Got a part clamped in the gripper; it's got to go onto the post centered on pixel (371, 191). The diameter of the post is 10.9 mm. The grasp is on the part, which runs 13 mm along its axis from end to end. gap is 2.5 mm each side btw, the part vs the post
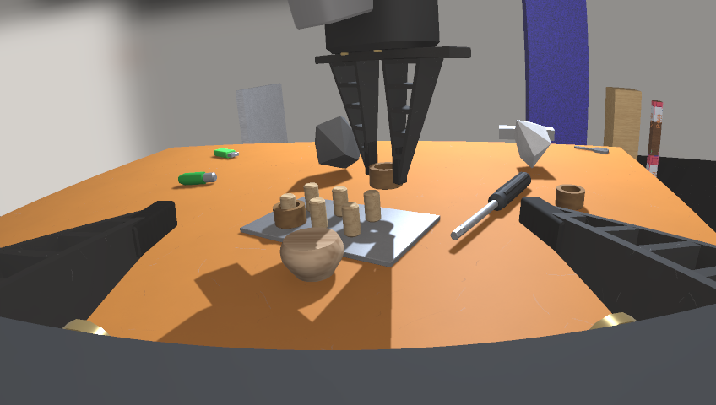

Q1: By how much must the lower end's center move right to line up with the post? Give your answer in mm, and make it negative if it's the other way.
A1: -10.3
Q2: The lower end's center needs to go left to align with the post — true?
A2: yes
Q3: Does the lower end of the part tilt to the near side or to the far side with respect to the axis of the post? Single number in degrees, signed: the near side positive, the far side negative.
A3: -0.2
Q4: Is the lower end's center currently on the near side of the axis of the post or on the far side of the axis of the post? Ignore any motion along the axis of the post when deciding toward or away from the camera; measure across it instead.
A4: far side
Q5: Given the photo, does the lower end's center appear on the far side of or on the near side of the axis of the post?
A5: far side
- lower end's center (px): (386, 184)
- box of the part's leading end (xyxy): [369, 179, 402, 189]
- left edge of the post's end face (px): (365, 192)
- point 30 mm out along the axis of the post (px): (368, 147)
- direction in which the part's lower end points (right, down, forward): [0.06, 0.94, 0.34]
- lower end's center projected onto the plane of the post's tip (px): (386, 186)
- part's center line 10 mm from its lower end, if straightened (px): (385, 170)
